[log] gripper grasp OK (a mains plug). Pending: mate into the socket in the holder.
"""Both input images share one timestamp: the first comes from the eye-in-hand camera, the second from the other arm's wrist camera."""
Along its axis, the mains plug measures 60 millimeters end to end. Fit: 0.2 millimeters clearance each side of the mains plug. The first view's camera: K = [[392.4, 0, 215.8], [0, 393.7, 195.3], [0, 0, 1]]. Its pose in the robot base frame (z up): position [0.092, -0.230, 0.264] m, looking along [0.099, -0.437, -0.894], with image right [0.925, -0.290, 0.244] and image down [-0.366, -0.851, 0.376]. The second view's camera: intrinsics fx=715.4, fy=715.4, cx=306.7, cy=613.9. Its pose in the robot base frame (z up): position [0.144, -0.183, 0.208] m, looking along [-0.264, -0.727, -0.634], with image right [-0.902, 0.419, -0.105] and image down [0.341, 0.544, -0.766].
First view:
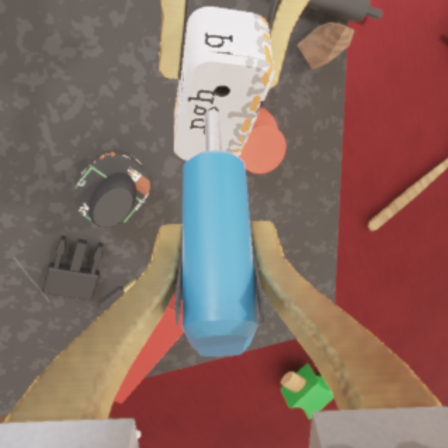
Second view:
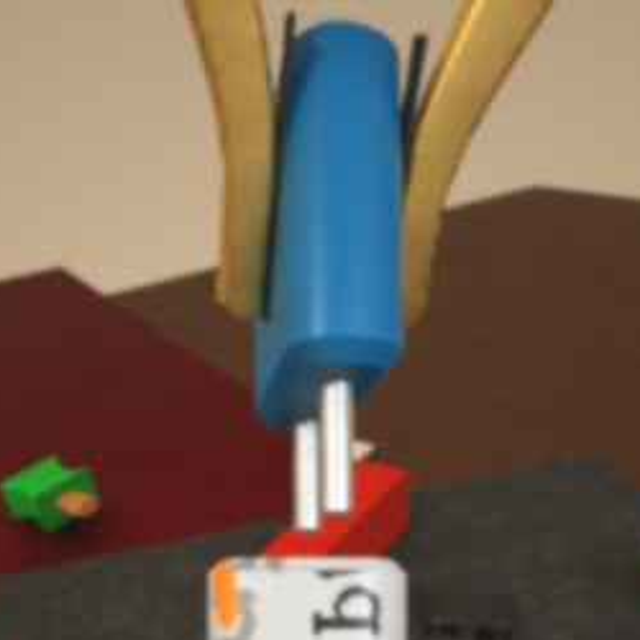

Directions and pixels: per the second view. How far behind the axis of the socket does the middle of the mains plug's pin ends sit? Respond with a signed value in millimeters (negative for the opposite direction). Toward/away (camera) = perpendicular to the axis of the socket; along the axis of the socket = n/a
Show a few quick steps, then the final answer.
The second view: tip at (321, 524), socket at (316, 570)
The first view: tip at (213, 134), socket at (215, 113)
Let g be the gap along the axis, d the offset away from the second view's camera, and s the offset to the right in the second view
s ≈ 0.7 mm
In the second view it looks 6.7 mm out along the axis: 1.0 g - 0.07 d = 6.7
In the first view it looks 6.4 mm out along the axis: 0.76 g + 0.63 d - 0.15 s = 6.4
Solving: g = 6.8 mm, d = 2.1 mm
Answer: +2.1
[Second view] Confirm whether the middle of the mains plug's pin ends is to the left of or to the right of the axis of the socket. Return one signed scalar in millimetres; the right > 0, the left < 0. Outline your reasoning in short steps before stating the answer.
Tip at (321, 524), socket at (316, 570)
Gap along the axis ≈ 6.8 mm
Pushed straight in, it lands at (321, 571)
Its miss has a component of 4.6 px to the right
Scale that way ≈ 6.88 px/mm
Offset = 4.6 / 6.88 = 0.7 mm
Answer: +0.7
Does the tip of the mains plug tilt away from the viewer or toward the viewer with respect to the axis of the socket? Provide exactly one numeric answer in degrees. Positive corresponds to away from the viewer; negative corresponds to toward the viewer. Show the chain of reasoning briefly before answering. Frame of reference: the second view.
Tip at (321, 524)
50 mm back along its center line: (319, 185)
If it were straight, that would be at (321, 185)
The difference has a component of 0.0 px toward the viewer
At about 4.12 px/mm, that's 0.0 / 4.12 = 0.0 mm
Its back end leans asin(0.0 / 50) = 0° that way
Answer: 0
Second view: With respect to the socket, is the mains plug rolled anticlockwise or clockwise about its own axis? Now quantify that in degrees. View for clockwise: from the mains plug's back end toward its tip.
12° anticlockwise
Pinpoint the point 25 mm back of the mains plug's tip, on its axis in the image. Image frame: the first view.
(215, 209)
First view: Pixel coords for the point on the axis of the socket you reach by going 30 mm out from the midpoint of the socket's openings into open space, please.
(218, 200)
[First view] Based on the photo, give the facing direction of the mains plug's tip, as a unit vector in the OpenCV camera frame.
[-0.03, -0.88, 0.47]
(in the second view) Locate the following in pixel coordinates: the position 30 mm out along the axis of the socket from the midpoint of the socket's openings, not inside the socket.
(316, 362)
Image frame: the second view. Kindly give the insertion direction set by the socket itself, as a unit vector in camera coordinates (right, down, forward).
[0.00, 1.00, -0.01]
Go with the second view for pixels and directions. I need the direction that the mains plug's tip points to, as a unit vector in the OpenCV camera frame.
[0.01, 1.00, -0.01]
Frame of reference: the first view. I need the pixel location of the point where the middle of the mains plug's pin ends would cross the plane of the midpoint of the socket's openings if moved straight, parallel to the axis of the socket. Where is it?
(212, 117)
